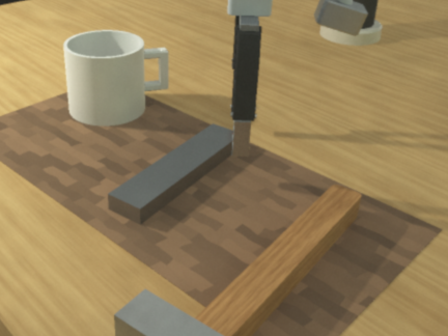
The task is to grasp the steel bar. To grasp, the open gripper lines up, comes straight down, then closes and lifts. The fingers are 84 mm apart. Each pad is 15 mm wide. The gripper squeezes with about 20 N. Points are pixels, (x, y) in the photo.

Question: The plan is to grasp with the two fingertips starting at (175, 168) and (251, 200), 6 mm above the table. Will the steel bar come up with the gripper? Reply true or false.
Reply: false
